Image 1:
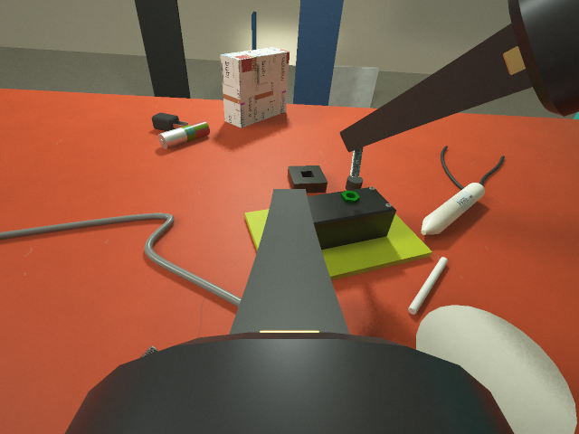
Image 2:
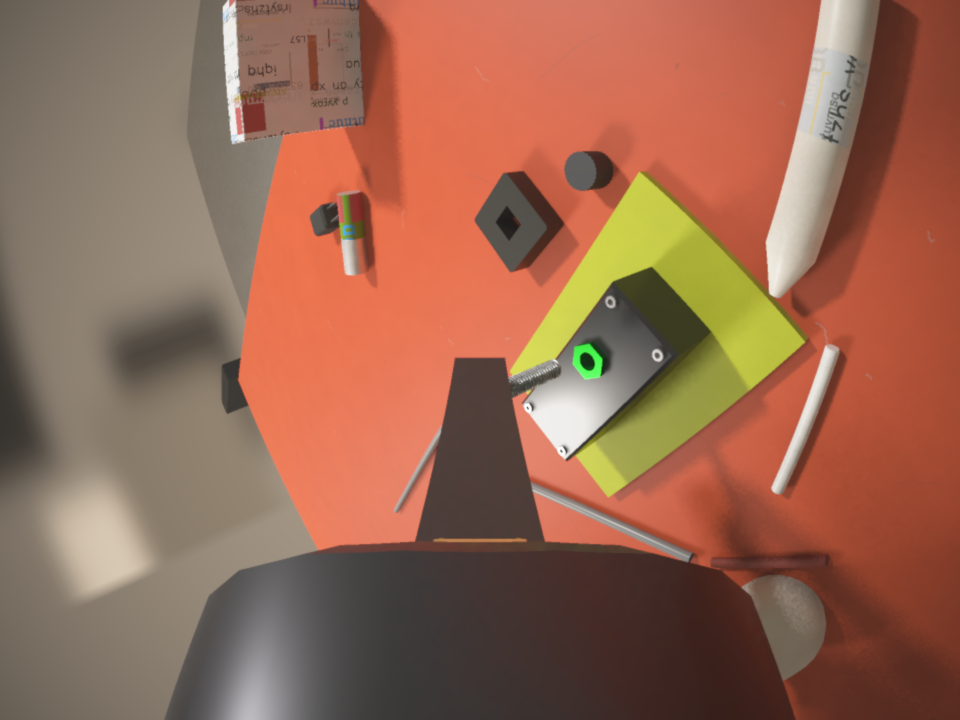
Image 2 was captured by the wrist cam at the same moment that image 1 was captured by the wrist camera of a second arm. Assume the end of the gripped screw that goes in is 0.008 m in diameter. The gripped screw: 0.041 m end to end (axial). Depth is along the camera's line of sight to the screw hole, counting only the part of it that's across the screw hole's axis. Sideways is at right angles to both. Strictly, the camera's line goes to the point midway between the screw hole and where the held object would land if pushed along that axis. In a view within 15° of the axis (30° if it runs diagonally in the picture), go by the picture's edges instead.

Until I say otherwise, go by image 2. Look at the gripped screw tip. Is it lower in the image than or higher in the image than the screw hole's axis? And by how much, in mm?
3.9 mm higher
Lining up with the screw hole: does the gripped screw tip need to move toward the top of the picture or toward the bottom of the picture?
Down
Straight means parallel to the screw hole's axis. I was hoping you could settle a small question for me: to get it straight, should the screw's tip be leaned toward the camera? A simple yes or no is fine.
No
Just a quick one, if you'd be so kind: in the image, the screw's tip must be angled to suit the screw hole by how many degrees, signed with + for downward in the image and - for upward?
-3°
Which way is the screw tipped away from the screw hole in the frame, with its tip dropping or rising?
dropping
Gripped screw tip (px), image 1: (354, 175)
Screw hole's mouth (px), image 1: (350, 195)
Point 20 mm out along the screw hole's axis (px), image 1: (355, 176)
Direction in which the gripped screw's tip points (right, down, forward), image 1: [0.01, 0.81, 0.59]
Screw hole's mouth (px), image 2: (587, 361)
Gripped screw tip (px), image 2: (555, 368)
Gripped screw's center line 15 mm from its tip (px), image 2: (527, 380)
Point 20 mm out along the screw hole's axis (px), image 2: (556, 378)
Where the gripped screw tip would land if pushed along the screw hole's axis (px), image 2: (583, 353)
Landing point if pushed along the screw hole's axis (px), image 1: (350, 193)
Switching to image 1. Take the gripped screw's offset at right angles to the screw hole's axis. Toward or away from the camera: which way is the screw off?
Away from the camera
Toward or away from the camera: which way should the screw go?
Toward the camera
